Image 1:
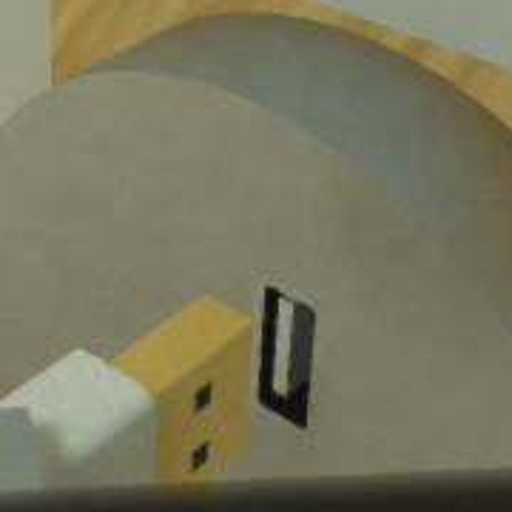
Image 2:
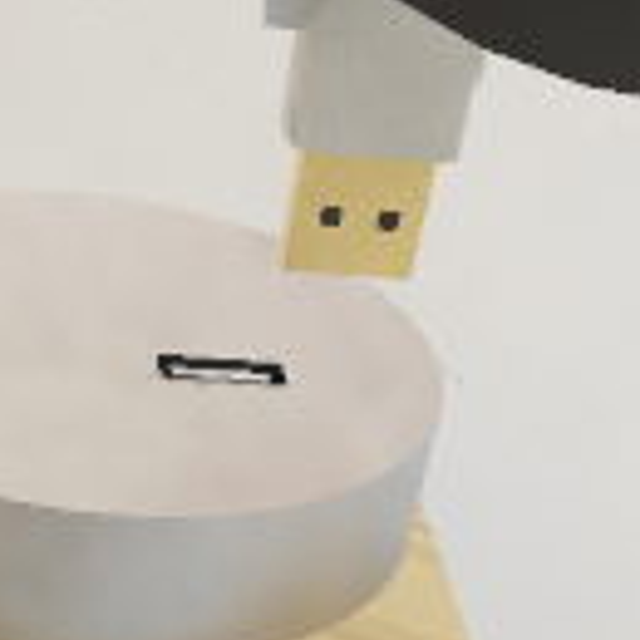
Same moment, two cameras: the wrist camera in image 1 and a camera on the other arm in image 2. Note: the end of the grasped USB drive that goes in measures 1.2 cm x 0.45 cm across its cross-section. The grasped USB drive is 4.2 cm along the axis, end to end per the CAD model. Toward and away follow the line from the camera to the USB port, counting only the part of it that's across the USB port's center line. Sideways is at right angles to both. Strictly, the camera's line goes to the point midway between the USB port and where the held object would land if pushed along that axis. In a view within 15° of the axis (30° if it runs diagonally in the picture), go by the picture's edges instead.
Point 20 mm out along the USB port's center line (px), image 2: [256, 176]
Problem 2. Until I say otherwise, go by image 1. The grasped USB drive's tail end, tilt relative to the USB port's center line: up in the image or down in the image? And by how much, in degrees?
0 degrees
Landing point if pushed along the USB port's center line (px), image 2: [316, 395]
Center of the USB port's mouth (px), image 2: [221, 370]
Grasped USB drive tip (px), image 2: [343, 266]
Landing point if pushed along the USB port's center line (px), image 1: [331, 290]
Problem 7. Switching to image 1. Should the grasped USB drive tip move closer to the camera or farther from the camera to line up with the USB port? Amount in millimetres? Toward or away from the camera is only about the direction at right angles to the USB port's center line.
Farther, 9 mm
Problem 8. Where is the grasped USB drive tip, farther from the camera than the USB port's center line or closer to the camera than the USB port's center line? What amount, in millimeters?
Closer, 9 mm
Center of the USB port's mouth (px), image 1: [285, 357]
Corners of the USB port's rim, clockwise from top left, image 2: [155, 353], [281, 363], [288, 387], [160, 378]
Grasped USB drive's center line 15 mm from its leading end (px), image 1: [86, 481]
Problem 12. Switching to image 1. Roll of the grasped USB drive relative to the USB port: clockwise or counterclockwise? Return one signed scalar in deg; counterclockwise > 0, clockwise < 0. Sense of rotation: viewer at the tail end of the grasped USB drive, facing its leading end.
0
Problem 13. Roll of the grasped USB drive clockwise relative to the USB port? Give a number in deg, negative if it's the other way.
0
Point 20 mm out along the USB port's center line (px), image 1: [126, 485]
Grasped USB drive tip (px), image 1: [226, 372]
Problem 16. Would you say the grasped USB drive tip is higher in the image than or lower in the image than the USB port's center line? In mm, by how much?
Higher, 2 mm
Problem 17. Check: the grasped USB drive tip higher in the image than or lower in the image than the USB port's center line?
Higher
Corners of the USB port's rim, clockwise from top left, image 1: [265, 283], [316, 309], [306, 431], [257, 402]
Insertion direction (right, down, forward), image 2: [-0.09, 0.80, 0.59]
